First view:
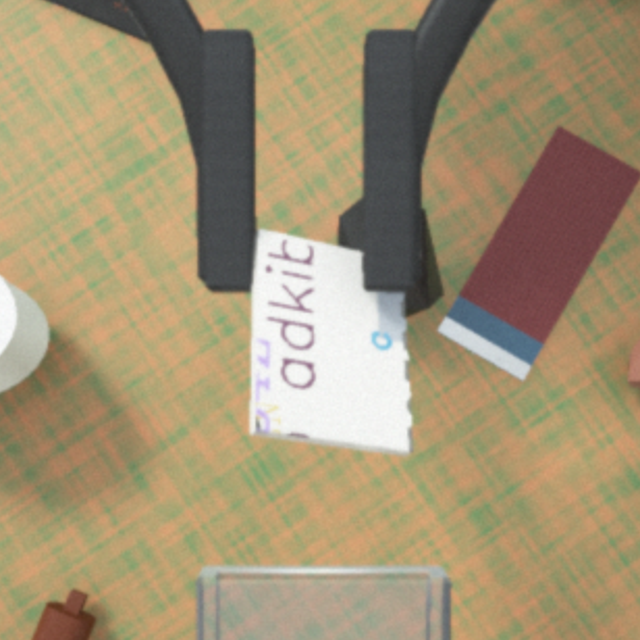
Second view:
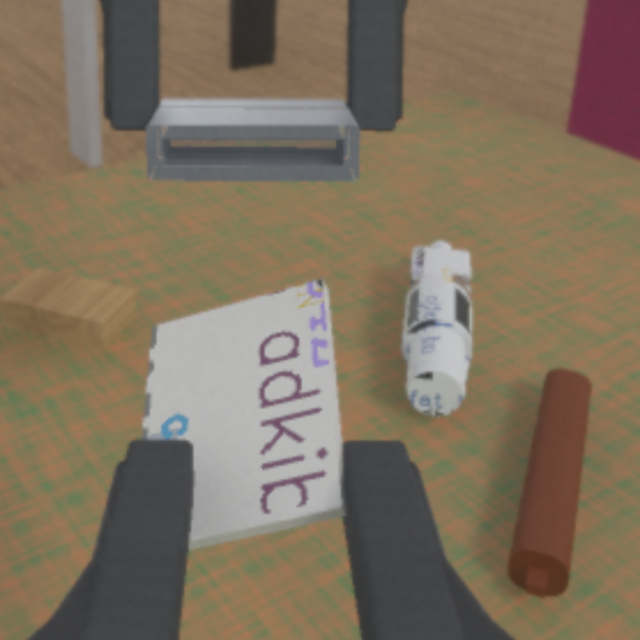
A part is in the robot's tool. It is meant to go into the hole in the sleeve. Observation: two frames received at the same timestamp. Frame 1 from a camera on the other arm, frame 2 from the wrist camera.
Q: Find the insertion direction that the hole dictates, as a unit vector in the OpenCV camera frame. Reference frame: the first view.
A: [0.00, 1.00, 0.09]
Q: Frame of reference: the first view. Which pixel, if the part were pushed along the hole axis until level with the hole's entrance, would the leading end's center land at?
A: (333, 542)
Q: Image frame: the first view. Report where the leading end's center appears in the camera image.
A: (334, 443)
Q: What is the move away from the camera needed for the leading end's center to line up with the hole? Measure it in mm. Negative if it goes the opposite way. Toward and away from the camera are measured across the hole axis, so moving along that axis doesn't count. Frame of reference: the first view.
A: -17.7
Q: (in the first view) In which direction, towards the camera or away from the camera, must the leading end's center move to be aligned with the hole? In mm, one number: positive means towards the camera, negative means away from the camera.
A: 17.7
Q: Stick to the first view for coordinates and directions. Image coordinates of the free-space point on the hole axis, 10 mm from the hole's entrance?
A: (323, 492)
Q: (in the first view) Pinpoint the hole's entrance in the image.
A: (323, 574)
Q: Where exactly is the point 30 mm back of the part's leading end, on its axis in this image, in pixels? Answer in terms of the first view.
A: (330, 259)
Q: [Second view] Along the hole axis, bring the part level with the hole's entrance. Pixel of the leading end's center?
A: (240, 271)
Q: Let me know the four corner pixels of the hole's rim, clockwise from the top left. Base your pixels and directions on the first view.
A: (218, 570), (426, 570), (431, 578), (215, 578)
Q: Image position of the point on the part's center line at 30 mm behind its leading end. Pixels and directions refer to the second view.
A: (237, 517)
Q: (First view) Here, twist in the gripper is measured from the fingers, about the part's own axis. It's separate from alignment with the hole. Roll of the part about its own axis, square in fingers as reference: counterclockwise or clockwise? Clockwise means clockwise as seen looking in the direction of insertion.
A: Counterclockwise
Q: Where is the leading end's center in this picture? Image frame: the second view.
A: (238, 307)
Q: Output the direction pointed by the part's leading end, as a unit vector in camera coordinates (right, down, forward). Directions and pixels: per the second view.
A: [-0.01, -0.64, 0.77]
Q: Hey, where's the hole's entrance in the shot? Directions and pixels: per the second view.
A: (253, 153)
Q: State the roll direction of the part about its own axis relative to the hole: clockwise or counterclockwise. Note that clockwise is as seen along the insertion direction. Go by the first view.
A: Counterclockwise
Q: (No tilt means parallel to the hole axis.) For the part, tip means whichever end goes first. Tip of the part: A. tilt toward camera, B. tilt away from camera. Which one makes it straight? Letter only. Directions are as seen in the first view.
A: B
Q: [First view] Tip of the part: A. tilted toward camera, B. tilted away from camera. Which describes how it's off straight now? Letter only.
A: A
